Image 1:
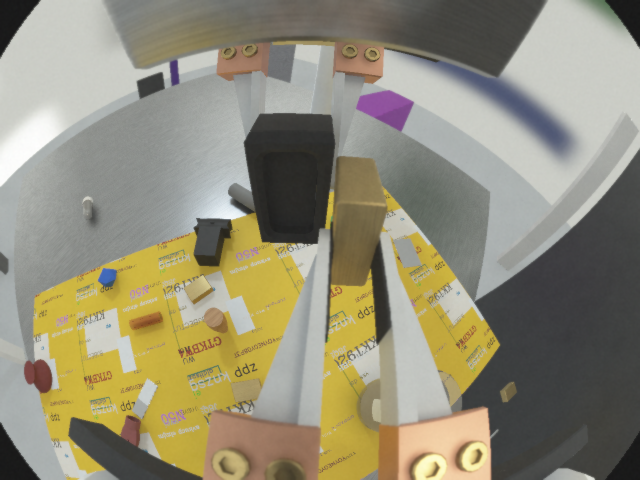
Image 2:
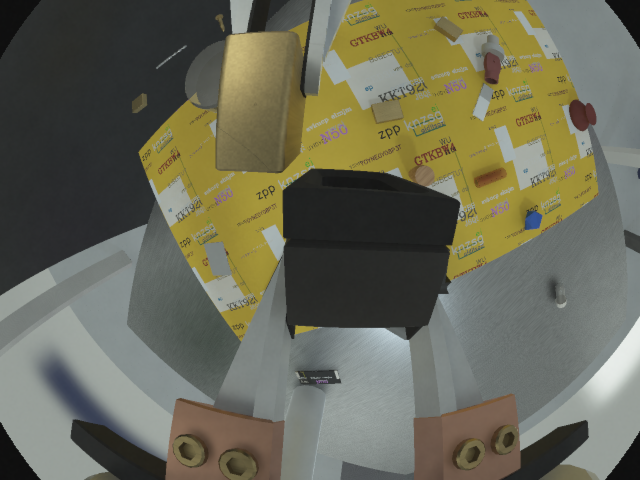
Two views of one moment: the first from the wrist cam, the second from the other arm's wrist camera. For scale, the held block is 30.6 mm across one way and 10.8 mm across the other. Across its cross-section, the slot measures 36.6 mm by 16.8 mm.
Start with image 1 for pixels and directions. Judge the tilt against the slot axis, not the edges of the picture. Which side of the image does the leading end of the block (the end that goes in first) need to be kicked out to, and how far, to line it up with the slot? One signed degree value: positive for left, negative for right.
4°
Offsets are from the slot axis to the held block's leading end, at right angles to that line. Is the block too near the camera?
Yes
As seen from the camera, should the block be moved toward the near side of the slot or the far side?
far
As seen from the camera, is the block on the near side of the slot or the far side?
near
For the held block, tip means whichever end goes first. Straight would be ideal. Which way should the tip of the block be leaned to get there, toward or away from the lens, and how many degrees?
Toward the lens, 5°
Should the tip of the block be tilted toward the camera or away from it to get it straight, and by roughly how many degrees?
Toward the camera, 5°
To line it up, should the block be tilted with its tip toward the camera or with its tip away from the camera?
Tilt it 5° with its tip toward the camera.
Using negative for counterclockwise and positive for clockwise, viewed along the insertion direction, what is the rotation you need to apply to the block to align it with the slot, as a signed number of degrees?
+3°
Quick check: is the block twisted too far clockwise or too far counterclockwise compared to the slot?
counterclockwise
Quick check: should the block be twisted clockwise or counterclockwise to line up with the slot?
clockwise
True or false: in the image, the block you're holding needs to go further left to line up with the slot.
True
